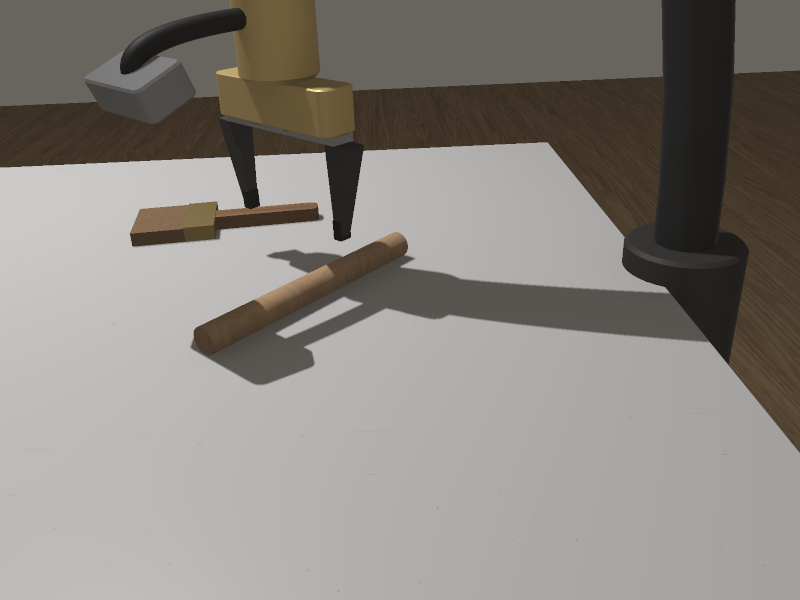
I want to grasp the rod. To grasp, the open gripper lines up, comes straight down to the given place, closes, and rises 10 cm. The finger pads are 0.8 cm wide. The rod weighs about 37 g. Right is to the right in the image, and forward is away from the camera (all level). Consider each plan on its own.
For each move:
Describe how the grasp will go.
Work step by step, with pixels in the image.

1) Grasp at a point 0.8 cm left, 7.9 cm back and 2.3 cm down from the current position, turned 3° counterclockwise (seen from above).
Open fingertips: [227, 275] and [323, 314]
Their height above the table: 1.8 cm
Way in: clear.
The fingers overlap it by 0.2 cm from their tips.
They meet a corner or a slope.
That's too steep for friction to hold.
Answer: It slips out of the fingers as they lift.

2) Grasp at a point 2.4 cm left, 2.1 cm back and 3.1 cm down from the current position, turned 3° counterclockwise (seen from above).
Open fingertips: [223, 255] and [309, 287]
Their height above the table: 1.0 cm
Way in: a finger hits the rod at [304, 277].
Answer: A finger hits the rod on the way in.
